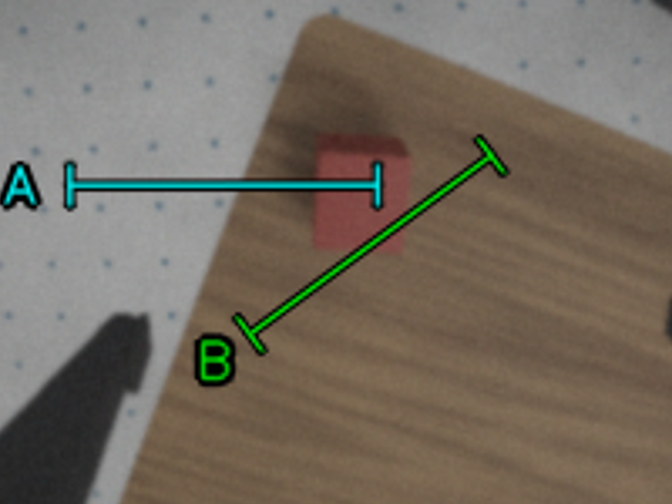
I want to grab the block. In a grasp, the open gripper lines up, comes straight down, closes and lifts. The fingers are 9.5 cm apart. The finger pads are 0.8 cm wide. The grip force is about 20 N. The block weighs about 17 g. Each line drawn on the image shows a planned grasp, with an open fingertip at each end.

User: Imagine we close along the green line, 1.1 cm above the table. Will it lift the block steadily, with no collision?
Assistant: No
